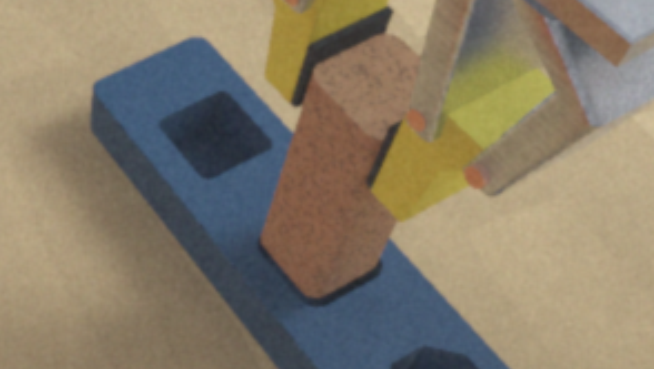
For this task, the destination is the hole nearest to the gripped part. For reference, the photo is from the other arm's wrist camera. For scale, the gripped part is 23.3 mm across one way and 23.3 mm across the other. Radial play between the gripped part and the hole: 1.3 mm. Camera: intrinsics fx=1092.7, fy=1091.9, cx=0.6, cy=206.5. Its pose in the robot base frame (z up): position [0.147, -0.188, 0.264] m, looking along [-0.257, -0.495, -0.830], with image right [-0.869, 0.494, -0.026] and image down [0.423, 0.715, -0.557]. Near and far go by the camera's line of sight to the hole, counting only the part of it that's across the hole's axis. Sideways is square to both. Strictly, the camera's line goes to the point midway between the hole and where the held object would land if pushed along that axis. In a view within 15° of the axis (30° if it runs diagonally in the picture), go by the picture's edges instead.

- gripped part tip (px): (318, 248)
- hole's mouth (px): (319, 254)
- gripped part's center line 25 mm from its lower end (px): (340, 193)
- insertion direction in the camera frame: [0.03, 0.56, 0.83]
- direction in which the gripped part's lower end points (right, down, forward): [0.03, 0.56, 0.83]
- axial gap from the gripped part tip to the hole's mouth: 4 mm
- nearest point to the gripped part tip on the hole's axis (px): (322, 246)
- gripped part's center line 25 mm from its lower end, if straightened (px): (341, 194)
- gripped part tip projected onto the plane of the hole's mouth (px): (315, 256)

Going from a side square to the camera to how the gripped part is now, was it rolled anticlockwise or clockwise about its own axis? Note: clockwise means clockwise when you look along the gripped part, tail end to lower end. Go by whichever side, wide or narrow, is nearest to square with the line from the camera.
clockwise

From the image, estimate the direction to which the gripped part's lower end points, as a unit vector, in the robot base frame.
[0.00, 0.00, -1.00]

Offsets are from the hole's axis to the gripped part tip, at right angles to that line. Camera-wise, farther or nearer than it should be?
Nearer

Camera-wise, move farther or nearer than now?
Farther

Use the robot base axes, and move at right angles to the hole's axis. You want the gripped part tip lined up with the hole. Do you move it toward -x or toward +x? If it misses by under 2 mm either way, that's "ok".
ok

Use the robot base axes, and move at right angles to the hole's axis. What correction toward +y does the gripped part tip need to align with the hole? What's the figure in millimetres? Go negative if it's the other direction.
0
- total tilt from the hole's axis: 0°
